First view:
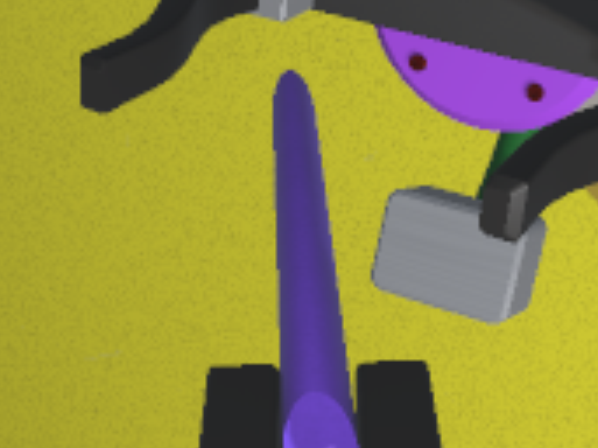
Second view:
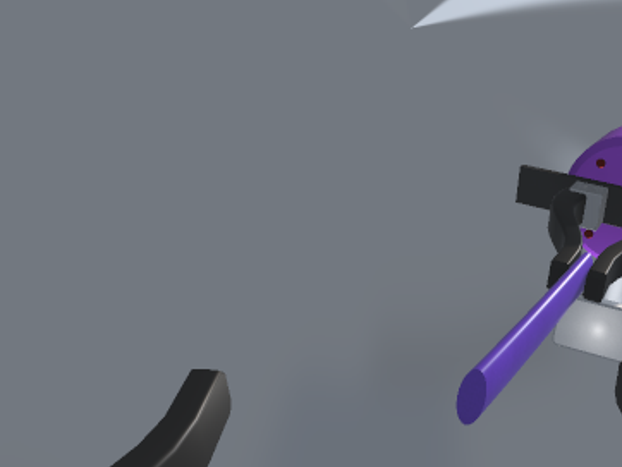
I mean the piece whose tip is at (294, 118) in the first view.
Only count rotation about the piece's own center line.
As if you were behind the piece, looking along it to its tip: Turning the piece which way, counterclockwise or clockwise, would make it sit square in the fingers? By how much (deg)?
clockwise, 4°
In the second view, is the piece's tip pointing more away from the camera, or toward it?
toward
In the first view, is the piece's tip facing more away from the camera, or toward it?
away
